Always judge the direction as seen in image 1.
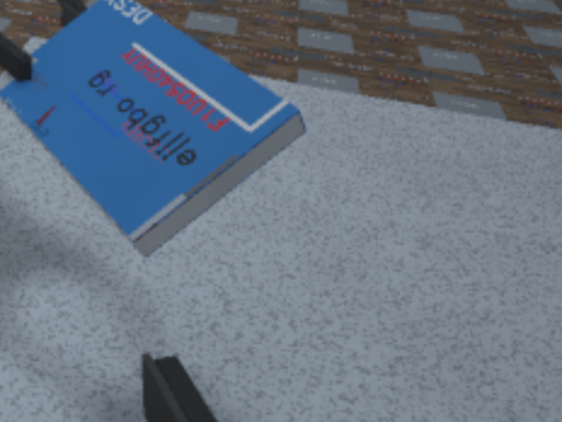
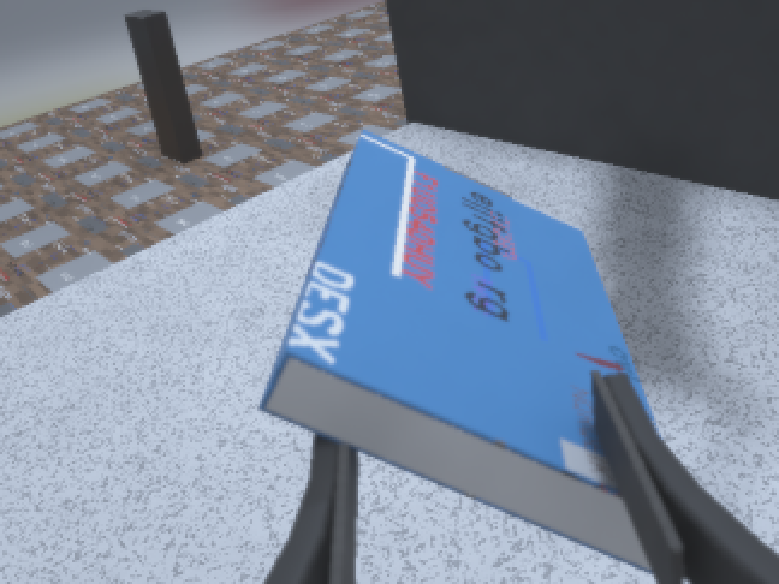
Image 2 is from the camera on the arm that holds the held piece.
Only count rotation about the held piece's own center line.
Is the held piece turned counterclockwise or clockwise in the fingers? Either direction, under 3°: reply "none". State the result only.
counterclockwise
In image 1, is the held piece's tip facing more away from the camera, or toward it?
toward
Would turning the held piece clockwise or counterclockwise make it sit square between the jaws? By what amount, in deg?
31° clockwise
